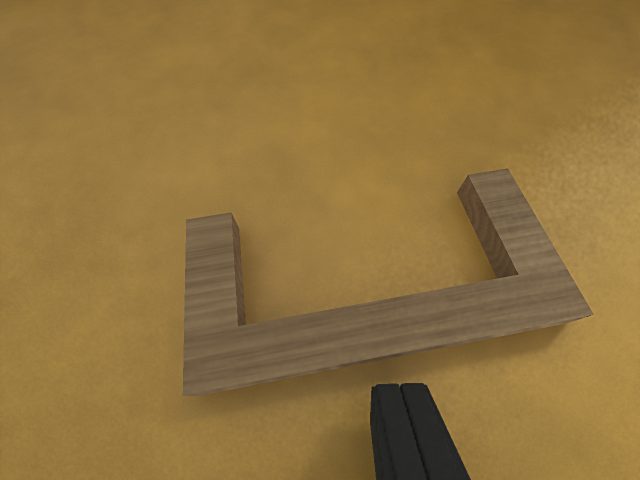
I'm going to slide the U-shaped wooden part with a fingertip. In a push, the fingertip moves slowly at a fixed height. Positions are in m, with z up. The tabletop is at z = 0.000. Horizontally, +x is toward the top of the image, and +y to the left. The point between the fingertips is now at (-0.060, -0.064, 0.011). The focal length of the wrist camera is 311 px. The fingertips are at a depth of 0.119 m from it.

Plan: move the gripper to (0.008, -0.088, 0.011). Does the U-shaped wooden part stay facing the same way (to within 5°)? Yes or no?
No
